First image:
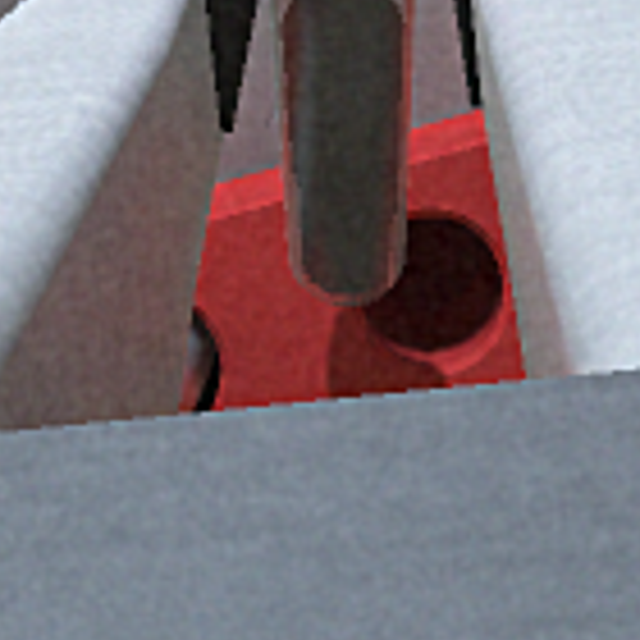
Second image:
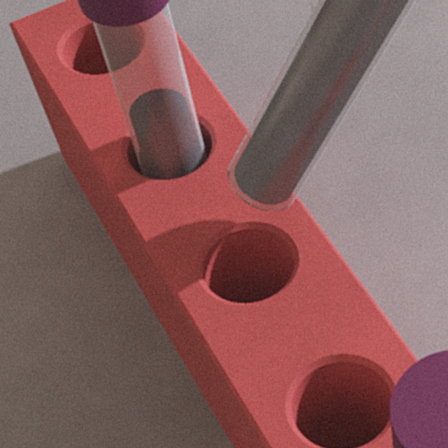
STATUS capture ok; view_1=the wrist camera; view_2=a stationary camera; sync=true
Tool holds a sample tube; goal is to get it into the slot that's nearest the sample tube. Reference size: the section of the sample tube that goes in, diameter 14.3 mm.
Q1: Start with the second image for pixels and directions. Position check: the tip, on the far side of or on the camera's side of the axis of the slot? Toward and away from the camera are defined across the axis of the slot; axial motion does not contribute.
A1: far side
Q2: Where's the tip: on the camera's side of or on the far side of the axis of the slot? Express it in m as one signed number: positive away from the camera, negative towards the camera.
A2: 0.0109
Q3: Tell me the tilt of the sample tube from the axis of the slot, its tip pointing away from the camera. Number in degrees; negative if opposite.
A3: -1
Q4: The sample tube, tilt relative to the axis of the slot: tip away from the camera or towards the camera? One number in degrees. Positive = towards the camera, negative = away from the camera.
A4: 1
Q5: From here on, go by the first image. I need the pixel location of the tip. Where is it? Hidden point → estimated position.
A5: [346, 252]
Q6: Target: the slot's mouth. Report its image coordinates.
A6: [432, 291]
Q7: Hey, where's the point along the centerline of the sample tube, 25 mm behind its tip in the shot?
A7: [345, 160]
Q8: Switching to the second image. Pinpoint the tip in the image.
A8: [259, 186]
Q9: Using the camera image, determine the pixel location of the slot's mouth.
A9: [247, 262]
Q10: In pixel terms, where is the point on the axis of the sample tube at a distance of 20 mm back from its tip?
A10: [301, 113]
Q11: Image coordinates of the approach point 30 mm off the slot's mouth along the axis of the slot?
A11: [224, 160]
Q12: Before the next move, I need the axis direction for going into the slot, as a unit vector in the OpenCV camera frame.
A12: [0.04, 0.58, 0.81]
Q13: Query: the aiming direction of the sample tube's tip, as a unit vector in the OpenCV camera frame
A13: [-0.46, 0.63, 0.63]
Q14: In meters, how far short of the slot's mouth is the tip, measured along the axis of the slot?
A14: 0.0087 m
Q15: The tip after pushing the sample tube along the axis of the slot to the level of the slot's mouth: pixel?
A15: [265, 214]
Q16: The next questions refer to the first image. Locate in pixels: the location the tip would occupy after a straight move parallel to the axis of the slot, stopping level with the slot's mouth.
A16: [347, 243]
